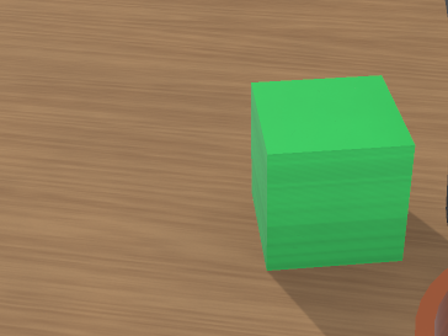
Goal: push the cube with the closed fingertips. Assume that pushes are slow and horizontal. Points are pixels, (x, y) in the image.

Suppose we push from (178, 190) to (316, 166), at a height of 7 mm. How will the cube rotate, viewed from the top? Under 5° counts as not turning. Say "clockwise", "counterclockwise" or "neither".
clockwise
